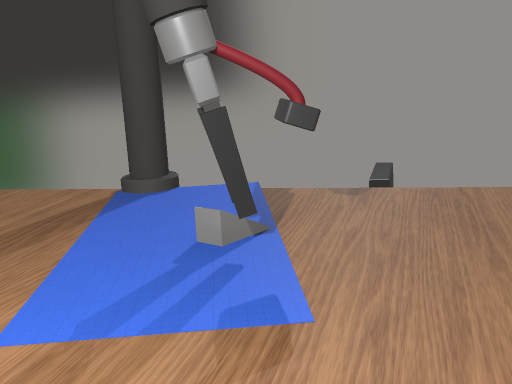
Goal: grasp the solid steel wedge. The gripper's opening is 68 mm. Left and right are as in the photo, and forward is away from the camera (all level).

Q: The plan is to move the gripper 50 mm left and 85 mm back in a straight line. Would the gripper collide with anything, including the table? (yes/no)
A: yes
